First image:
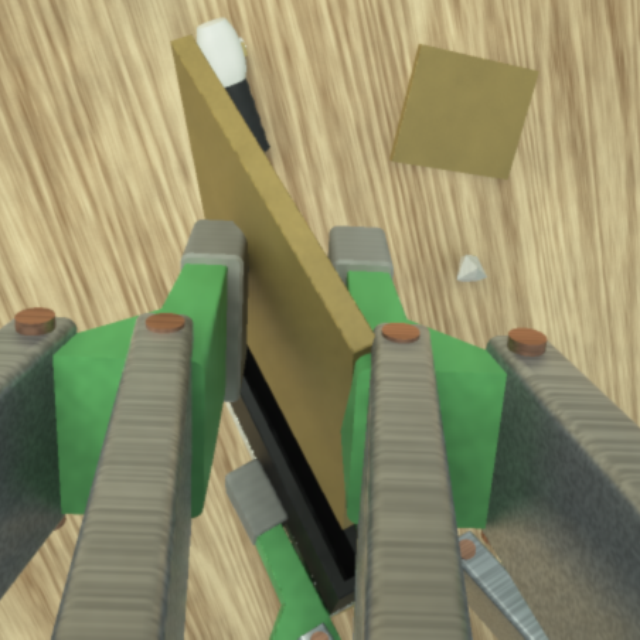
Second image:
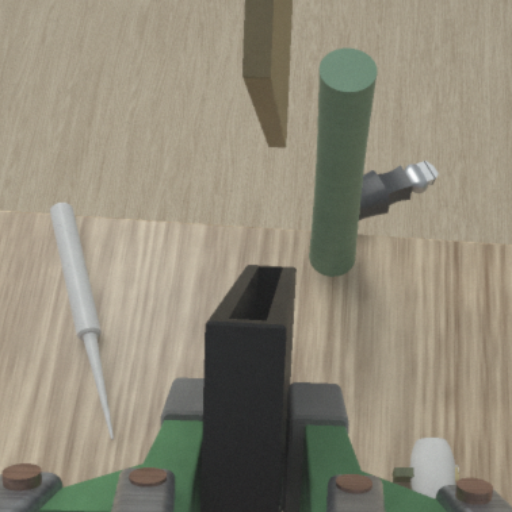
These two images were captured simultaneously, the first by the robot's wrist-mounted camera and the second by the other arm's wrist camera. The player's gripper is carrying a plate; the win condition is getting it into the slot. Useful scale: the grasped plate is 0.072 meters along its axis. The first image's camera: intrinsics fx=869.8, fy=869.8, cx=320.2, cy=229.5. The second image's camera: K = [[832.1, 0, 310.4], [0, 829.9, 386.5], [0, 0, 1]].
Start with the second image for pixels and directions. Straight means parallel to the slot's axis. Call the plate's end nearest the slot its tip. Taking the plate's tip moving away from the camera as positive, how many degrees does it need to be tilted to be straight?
6.3°
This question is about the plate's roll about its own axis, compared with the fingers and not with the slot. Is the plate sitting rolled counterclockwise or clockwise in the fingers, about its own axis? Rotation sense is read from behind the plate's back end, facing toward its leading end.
counterclockwise
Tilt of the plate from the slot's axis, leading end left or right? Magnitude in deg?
0.1° right
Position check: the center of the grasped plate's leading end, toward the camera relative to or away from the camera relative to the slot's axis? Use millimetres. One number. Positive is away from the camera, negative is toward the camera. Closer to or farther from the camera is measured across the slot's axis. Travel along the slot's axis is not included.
4.9
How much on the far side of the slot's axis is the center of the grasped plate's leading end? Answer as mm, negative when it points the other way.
4.9
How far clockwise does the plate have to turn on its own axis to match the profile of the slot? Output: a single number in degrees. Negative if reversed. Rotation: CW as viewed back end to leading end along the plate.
-0.5
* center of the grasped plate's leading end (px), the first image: (282, 394)
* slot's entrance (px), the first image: (291, 449)
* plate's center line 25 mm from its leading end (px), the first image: (277, 336)
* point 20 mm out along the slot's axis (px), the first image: (293, 423)
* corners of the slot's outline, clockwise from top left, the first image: (227, 342), (245, 334), (364, 571), (344, 581)
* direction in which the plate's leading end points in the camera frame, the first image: [0.00, 0.57, 0.82]
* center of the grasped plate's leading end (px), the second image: (269, 120)
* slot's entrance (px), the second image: (261, 287)
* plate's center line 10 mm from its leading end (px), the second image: (271, 54)
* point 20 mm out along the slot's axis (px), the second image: (267, 157)
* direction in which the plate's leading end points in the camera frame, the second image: [-0.05, 0.99, 0.14]
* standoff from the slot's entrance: 25.7 mm
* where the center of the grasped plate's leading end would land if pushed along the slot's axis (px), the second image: (262, 283)
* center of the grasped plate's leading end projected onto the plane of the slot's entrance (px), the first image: (281, 430)
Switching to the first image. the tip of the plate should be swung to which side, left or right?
left
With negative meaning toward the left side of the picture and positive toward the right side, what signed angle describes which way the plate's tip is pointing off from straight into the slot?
+3.4°
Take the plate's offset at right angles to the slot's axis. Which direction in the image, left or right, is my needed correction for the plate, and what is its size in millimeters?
Right, 2.6 mm
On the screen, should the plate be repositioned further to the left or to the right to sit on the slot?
It should be repositioned further to the right.
